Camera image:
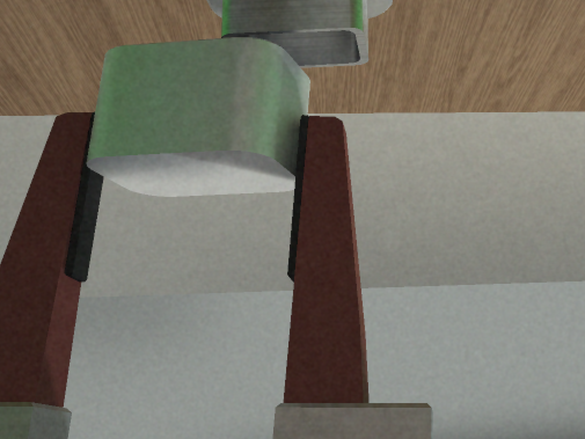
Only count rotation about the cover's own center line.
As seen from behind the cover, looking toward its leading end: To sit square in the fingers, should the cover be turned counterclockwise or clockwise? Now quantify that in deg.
Clockwise, 11°

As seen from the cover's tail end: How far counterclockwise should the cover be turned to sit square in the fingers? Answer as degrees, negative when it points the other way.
-11
